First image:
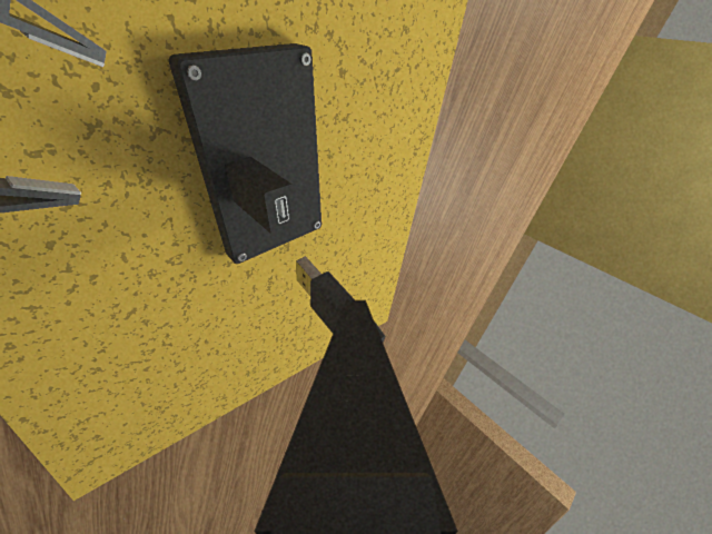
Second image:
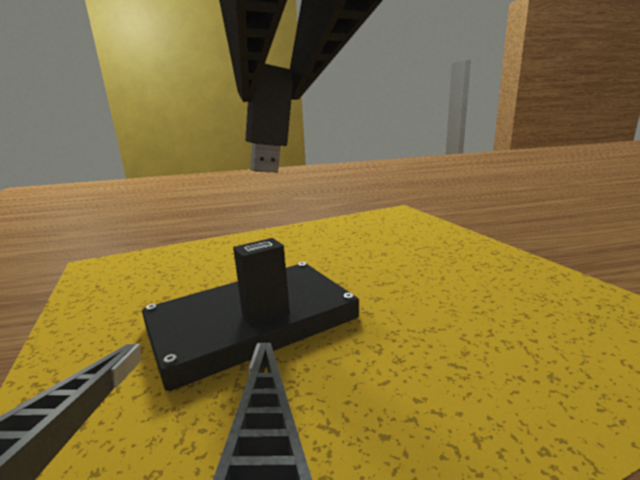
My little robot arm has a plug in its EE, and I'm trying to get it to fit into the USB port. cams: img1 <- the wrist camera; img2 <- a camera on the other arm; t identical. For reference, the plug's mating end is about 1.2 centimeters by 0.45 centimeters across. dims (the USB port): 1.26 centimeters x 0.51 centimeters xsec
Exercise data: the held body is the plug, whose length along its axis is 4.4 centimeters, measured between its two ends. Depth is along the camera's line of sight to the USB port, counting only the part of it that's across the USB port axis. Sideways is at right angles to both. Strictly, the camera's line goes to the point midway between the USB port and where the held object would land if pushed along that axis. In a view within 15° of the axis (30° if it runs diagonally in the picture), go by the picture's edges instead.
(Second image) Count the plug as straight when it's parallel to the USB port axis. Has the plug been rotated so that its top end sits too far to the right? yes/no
yes

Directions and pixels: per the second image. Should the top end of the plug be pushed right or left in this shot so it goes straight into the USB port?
Left.

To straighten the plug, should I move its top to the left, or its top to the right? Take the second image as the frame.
Top to the left

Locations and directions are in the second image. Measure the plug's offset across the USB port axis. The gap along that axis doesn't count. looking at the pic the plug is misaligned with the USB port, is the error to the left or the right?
to the right

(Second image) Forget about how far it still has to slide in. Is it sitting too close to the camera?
Yes

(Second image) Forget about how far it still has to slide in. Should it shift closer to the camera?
No

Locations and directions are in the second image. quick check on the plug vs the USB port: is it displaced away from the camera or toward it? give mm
toward the camera, 15.4 mm

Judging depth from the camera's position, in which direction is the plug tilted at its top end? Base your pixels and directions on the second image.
Away from the camera's position

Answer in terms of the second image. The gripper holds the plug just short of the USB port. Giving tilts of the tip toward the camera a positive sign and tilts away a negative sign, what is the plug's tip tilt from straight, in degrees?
+3.1°

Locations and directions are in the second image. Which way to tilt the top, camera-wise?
Toward the camera.
